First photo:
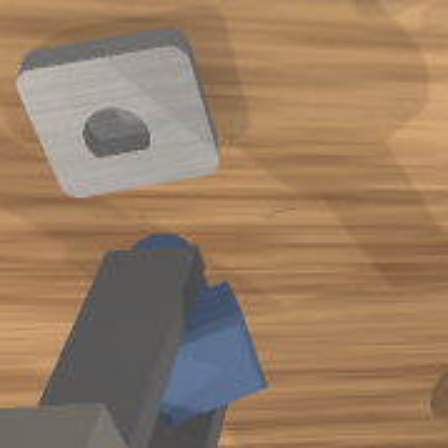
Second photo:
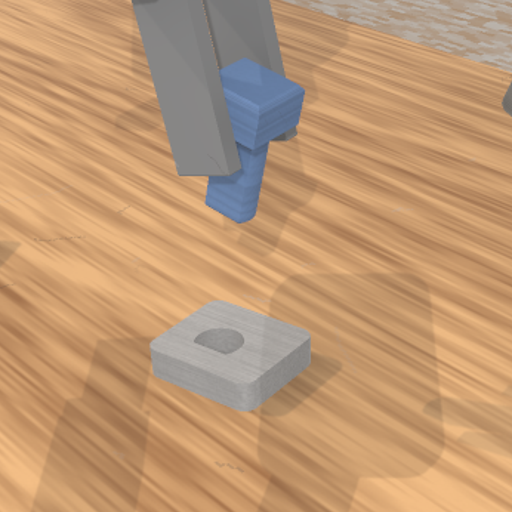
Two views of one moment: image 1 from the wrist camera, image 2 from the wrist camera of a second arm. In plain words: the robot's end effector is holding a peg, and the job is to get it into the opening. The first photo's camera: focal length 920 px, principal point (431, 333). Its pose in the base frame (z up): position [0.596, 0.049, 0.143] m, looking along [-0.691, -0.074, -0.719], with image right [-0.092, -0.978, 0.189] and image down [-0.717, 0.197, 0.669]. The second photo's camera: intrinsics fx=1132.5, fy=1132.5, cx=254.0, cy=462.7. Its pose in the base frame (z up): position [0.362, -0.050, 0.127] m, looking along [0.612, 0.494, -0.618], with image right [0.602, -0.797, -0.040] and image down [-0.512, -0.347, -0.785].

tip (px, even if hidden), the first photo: (160, 260)
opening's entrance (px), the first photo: (117, 136)
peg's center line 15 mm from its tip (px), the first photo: (184, 321)
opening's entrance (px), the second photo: (218, 341)
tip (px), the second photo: (230, 210)
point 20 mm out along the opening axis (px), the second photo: (213, 256)
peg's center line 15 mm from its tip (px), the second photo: (242, 139)
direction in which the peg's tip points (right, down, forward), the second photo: [-0.16, 0.68, 0.71]
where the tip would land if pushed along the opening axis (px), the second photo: (238, 357)
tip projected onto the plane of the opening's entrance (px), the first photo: (164, 142)
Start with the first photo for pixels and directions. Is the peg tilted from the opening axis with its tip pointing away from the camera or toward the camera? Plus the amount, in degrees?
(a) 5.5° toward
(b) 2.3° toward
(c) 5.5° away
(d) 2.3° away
c
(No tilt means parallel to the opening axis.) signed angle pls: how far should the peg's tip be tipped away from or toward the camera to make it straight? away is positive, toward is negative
-5.5°
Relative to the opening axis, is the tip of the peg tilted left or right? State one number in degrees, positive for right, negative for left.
-12.7
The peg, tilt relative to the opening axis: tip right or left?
left
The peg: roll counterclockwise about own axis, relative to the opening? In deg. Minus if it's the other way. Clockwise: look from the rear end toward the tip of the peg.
+1.0
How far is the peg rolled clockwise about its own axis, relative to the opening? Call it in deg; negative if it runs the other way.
-1.0
